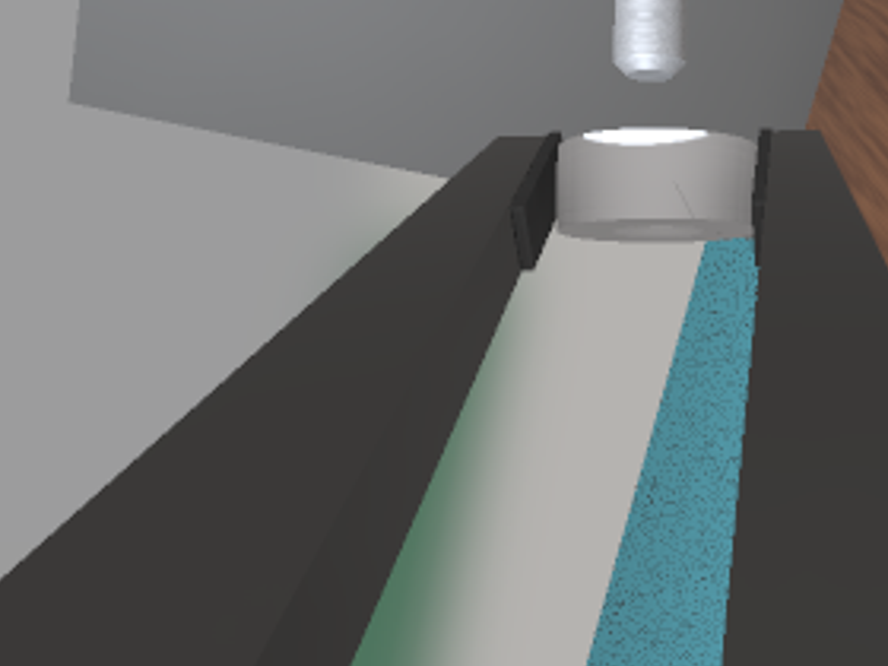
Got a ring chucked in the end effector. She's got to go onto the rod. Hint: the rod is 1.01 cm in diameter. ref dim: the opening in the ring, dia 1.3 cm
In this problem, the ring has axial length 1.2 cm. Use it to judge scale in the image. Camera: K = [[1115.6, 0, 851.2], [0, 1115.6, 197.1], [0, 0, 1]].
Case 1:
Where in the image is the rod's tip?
[650, 75]
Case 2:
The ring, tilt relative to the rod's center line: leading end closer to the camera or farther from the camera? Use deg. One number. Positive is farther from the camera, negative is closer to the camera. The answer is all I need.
0.0
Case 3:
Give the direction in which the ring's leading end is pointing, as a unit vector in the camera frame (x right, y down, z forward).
[-0.02, -0.99, 0.15]
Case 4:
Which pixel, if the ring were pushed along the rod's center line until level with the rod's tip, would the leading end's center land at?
[660, 77]
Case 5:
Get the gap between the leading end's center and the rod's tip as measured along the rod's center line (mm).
10.3 mm
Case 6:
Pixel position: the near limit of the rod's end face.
[650, 69]
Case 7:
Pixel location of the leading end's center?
[660, 148]
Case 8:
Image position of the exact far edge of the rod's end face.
[650, 81]
